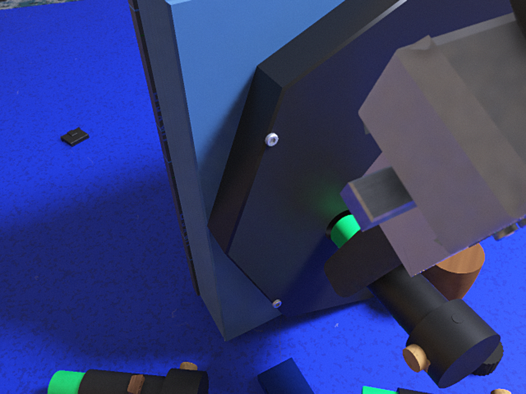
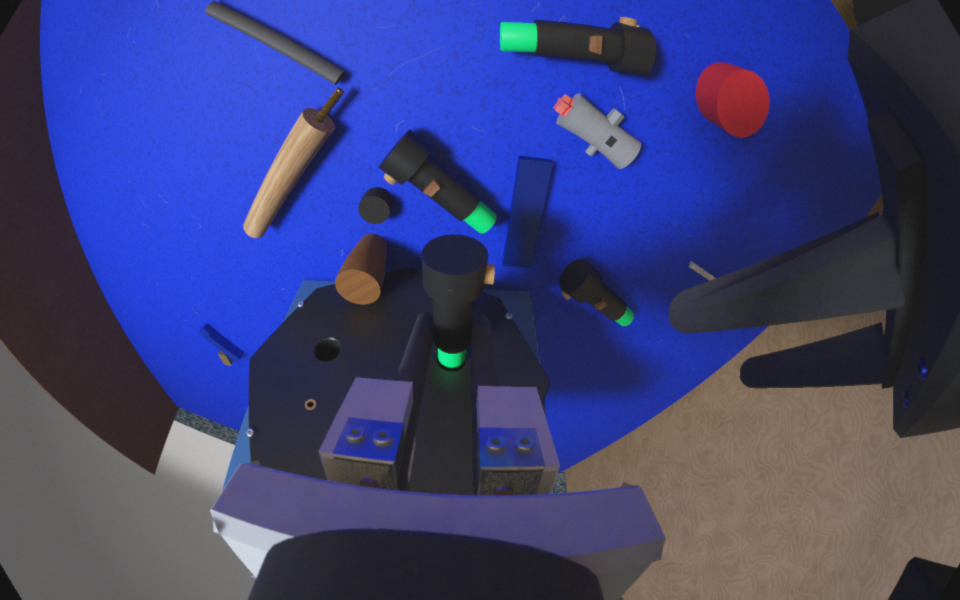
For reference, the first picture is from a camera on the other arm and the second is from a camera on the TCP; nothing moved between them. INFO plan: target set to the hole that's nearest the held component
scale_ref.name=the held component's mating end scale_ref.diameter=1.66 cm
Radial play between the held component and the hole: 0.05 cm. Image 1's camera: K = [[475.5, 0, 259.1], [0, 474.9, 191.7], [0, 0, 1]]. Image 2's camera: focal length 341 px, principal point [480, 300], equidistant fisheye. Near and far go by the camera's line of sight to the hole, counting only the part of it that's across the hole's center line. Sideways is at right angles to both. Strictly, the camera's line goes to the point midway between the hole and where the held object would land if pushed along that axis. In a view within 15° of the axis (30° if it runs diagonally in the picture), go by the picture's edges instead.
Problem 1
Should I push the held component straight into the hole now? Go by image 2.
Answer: Yes. It's lined up and straight, so guide it straight in.
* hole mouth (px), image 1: [342, 225]
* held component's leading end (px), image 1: [344, 227]
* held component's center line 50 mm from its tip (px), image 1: [415, 304]
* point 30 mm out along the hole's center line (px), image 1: [381, 267]
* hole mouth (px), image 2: [451, 358]
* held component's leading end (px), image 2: [451, 356]
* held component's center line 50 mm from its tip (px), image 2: [453, 299]
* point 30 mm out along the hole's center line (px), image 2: [452, 327]
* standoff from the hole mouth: 1.8 mm
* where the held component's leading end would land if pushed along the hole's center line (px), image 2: [451, 358]
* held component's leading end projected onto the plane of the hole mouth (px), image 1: [342, 225]
